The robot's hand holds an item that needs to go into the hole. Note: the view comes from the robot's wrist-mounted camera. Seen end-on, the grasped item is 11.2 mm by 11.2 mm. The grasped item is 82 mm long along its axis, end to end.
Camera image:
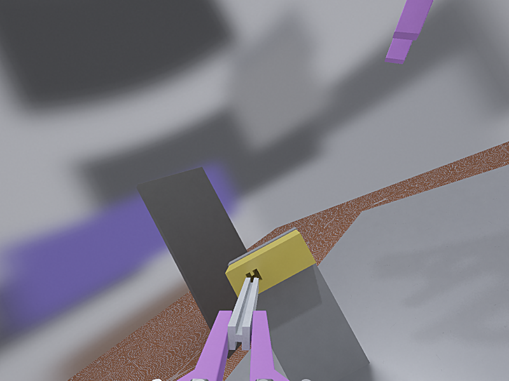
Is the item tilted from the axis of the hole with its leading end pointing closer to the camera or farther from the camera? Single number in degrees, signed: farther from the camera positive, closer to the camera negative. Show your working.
If it were straight, the item would be seen about 21° from end-on
It's seen about 18° from end-on
Its back end leans 21 - 18 = 3° closer to the camera, so its leading end points farther from the camera
=> 3
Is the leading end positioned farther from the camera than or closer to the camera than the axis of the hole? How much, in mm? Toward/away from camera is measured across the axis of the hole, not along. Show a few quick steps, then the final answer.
Leading end at (252, 284), hole at (254, 277)
Gap along the axis ≈ 9.8 mm
Pushed straight in, it lands at (252, 280)
Its miss has a component of 3.3 px farther from the camera
Scale that way ≈ 1.09 px/mm
Offset = 3.3 / 1.09 = 3.0 mm
=> Farther, 3.0 mm
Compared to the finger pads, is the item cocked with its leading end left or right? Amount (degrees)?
Right, 3°
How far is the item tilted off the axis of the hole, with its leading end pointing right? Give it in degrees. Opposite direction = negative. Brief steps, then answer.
Leading end at (252, 284)
50 mm back along its center line: (245, 309)
If it were straight, that would be at (248, 314)
The difference has a component of 3.2 px left
At about 1.55 px/mm, that's 3.2 / 1.55 = 2.1 mm
Its back end leans asin(2.1 / 50) = 2° that way, so its leading end points right
=> 2
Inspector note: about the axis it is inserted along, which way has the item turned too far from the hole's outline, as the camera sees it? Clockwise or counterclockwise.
clockwise
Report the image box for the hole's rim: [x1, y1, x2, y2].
[246, 268, 262, 285]
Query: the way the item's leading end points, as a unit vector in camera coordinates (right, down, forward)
[0.05, 0.09, 0.99]
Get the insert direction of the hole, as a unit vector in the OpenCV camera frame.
[0.02, 0.03, 1.00]
